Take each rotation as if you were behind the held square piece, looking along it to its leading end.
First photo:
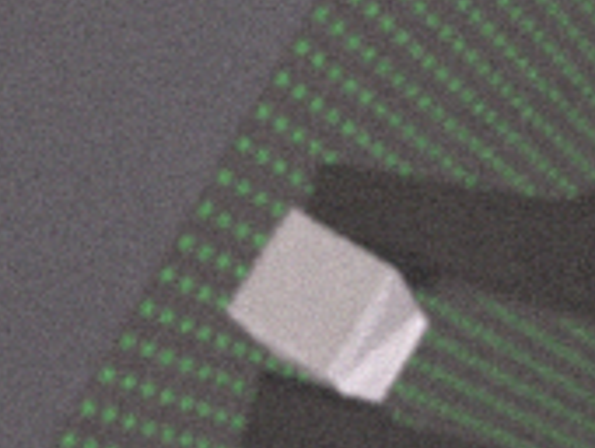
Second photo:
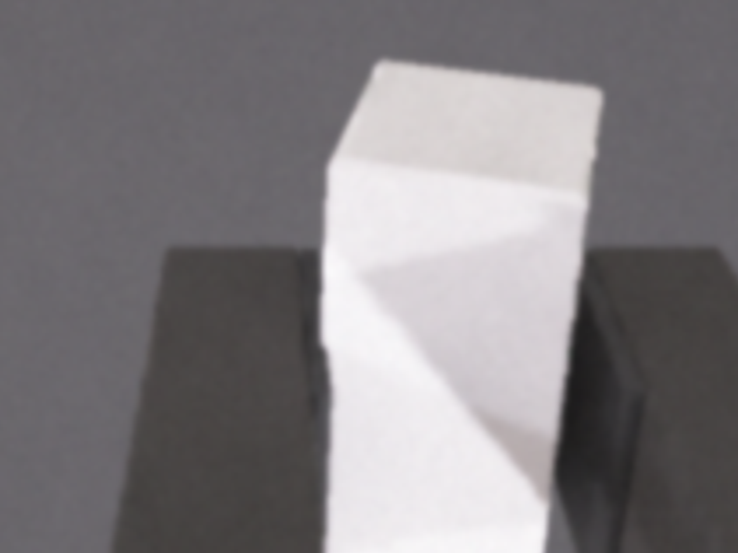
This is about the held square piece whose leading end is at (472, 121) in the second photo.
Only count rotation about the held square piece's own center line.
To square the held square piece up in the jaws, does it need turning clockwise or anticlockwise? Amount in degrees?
17° clockwise

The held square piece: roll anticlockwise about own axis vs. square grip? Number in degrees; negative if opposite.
+17
